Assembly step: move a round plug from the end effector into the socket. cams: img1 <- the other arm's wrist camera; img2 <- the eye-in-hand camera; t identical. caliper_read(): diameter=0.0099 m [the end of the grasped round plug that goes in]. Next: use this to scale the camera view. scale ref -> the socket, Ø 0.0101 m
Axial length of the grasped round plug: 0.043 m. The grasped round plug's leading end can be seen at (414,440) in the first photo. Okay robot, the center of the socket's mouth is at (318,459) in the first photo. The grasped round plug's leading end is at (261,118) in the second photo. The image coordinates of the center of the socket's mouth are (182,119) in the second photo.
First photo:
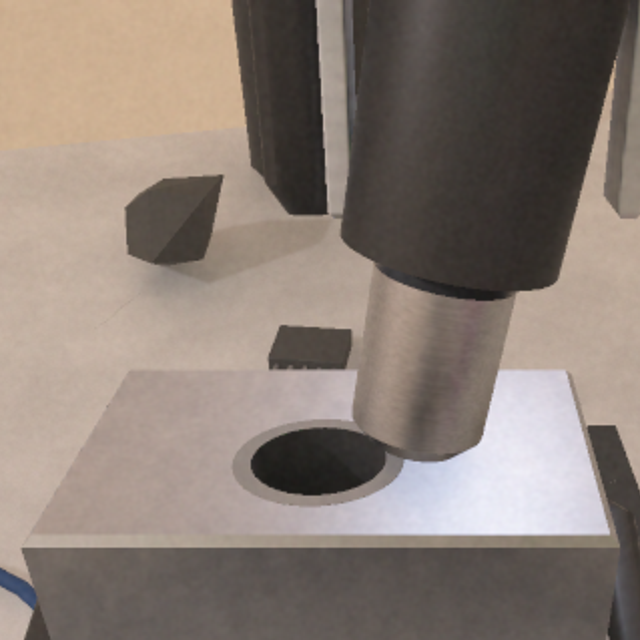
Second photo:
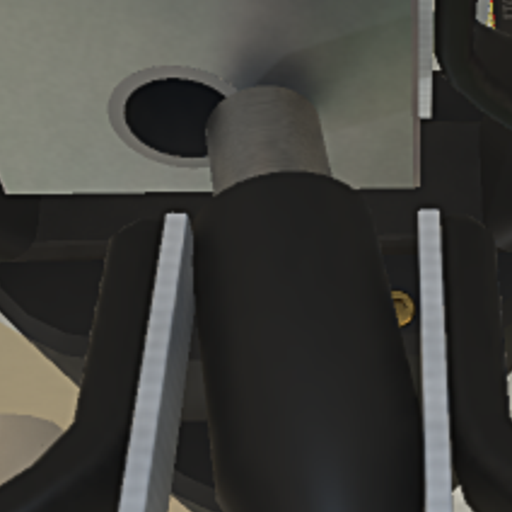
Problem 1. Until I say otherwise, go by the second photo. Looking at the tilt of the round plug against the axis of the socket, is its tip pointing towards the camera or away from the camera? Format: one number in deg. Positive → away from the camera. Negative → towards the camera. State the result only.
6
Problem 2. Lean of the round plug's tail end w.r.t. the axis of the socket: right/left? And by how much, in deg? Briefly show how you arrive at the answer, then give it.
Tip at (261,118)
30 mm back along its center line: (312,404)
If it were straight, that would be at (237,424)
The difference has a component of 69.9 px right
At about 13.98 px/mm, that's 69.9 / 13.98 = 5.0 mm
Its tail end leans asin(5.0 / 30) = 10° that way, so its tip points left
Final answer: Right, 10°
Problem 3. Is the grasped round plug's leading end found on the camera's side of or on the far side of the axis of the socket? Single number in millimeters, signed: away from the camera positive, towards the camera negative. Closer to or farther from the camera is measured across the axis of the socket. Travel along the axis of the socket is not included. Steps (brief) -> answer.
The second photo: tip at (261,118), socket at (182,119)
The first photo: tip at (414,440), socket at (318,459)
Let g be the gap along the axis, d the offset away from the second photo's camera, and s the offset to the right in the second photo
s ≈ 6.7 mm
In the second photo it looks -1.2 mm out along the axis: 0.73 g + 0.68 d - 0.03 s = -1.2
In the first photo it looks 1.0 mm out along the axis: 0.87 g - 0.46 d - 0.17 s = 1.0
Solving: g = 1.1 mm, d = -2.6 mm
Final answer: -2.6
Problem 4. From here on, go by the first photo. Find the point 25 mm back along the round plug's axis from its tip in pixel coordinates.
(486,68)
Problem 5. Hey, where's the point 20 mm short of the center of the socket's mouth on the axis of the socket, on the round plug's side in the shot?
(295,177)
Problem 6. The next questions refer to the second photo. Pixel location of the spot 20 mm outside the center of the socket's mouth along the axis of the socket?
(158,307)
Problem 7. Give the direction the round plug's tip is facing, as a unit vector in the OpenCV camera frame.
[-0.22, -0.78, 0.59]
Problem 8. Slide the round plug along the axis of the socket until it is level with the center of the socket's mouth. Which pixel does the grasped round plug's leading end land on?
(262,109)
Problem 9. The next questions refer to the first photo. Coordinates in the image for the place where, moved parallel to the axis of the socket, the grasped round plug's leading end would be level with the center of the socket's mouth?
(414,452)
